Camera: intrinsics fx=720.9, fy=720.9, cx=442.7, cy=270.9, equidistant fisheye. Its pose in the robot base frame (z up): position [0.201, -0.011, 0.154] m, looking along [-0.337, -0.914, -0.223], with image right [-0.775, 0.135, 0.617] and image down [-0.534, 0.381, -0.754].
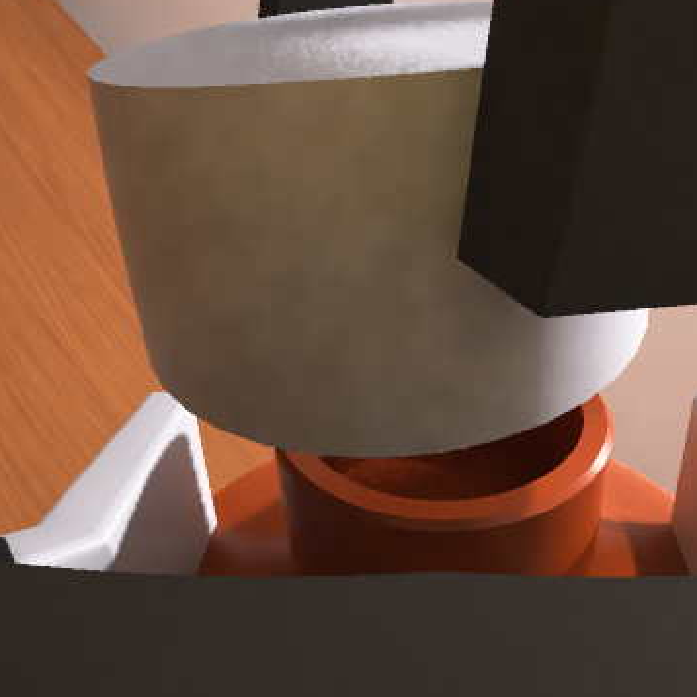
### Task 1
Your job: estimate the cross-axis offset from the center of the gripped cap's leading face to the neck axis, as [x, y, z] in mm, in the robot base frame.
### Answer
[-3.1, -4.7, 2.5]
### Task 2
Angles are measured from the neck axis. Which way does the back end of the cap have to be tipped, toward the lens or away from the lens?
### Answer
Away from the lens
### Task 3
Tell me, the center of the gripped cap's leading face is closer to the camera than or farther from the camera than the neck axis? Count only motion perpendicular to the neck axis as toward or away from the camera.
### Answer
closer
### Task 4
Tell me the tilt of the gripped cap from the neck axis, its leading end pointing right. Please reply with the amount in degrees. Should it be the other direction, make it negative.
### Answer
2
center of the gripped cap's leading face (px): [395, 297]
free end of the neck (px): [443, 409]
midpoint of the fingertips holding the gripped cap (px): [403, 166]
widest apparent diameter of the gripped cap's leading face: 498 px
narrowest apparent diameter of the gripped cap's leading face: 251 px
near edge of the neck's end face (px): [450, 519]
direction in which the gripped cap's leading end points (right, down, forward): [0.04, 0.90, 0.44]
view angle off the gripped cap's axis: 62°
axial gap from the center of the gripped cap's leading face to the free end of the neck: 1.27 cm
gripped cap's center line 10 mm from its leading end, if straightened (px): [391, 155]
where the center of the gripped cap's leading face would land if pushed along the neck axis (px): [400, 445]
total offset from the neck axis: 0.62 cm
